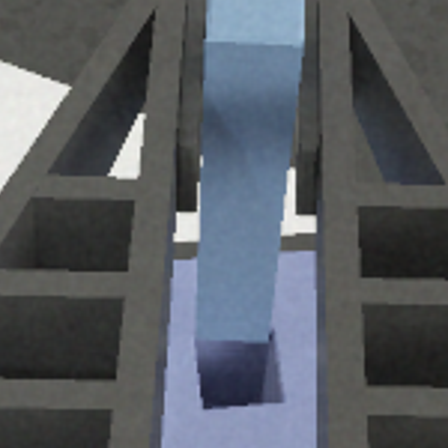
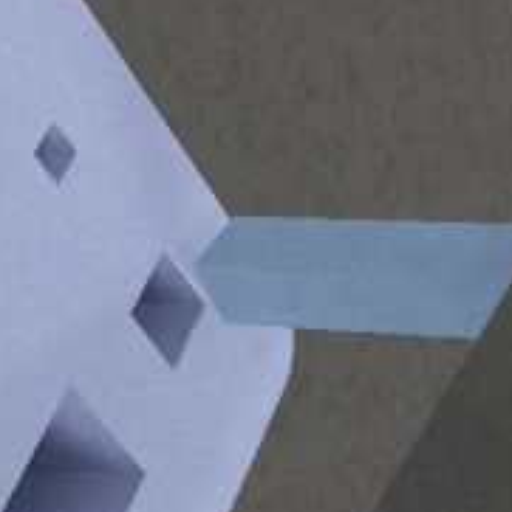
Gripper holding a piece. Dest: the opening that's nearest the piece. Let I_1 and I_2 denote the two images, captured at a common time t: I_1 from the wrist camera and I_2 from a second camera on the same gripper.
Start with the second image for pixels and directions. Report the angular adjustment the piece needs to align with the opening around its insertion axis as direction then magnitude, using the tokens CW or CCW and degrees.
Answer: CCW 8.8
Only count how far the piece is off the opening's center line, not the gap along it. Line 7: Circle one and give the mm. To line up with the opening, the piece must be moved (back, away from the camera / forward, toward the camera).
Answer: Forward, toward the camera, 2.7 mm
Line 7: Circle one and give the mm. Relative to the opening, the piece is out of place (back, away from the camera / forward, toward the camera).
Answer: Back, away from the camera, 2.7 mm
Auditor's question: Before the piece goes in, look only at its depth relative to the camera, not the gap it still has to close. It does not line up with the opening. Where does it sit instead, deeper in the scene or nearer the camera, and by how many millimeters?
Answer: Deeper in the scene, 2.7 mm
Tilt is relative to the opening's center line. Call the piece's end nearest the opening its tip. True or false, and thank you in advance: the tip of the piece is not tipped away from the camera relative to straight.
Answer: False
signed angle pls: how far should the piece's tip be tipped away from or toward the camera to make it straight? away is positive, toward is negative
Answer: -6.8°
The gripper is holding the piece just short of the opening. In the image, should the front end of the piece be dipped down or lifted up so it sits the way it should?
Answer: down
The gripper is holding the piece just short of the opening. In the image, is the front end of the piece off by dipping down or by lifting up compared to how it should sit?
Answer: up
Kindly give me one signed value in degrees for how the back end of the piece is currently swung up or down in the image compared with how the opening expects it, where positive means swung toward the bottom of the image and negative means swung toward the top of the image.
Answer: +3.2°
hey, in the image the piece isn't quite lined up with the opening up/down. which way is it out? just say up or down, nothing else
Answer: up
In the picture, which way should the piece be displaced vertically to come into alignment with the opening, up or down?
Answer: Down
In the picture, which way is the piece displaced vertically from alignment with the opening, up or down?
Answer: Up
